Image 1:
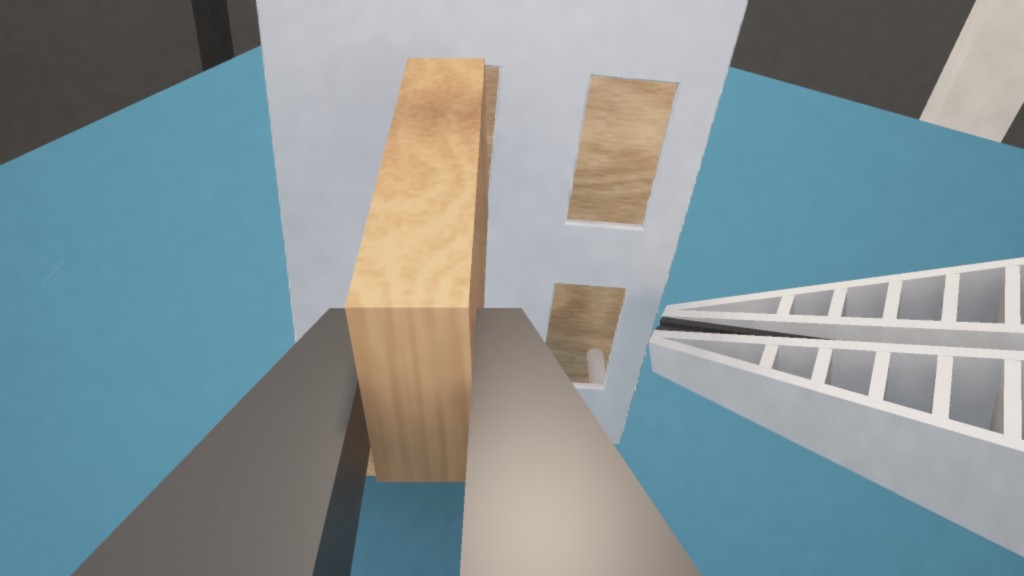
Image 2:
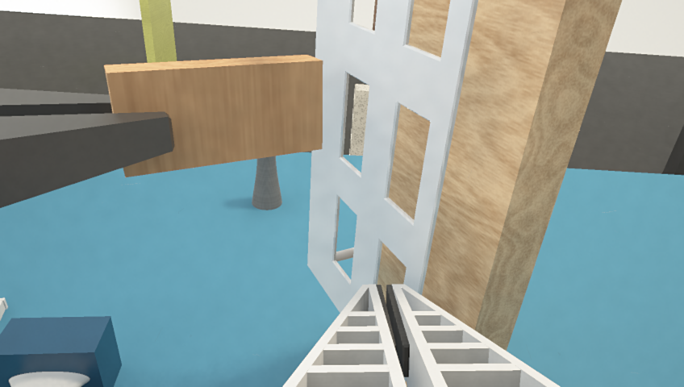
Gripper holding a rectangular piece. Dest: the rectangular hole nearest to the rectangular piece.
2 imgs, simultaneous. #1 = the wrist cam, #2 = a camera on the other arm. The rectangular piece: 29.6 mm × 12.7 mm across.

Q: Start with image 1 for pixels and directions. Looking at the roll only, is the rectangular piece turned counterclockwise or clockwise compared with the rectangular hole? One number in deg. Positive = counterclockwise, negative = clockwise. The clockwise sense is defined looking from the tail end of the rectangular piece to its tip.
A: 5
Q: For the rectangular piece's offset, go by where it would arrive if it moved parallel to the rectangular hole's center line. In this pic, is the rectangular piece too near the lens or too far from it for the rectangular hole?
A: Too near
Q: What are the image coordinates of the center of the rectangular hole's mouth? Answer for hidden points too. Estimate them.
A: x=450, y=144
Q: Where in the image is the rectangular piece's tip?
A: x=450, y=138
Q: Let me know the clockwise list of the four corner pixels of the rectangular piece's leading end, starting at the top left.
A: x=407, y=57, x=484, y=57, x=488, y=207, x=421, y=207
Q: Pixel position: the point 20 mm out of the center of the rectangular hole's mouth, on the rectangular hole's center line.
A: x=443, y=198
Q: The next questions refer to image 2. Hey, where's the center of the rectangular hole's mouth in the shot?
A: x=353, y=124
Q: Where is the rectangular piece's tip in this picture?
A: x=314, y=102
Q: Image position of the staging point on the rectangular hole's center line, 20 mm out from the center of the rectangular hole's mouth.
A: x=302, y=131
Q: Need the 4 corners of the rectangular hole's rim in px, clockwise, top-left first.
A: x=345, y=72, x=368, y=86, x=360, y=175, x=339, y=157
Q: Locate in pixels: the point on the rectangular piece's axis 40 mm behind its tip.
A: x=194, y=114
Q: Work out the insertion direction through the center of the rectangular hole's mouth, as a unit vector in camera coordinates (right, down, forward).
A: [0.89, -0.17, 0.42]
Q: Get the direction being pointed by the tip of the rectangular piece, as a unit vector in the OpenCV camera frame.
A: [0.89, -0.17, 0.42]
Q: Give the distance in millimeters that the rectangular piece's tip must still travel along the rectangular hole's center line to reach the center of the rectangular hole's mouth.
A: 16.0 mm
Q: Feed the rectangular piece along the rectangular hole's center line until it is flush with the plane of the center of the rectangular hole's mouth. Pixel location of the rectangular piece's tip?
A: x=355, y=98
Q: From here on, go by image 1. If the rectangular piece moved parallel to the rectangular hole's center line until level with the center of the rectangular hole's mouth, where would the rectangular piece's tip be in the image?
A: x=455, y=97
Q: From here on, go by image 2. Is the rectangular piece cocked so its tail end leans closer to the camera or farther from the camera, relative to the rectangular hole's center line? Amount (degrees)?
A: 0°
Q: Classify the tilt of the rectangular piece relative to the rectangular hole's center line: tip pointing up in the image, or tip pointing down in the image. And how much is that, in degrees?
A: 0°
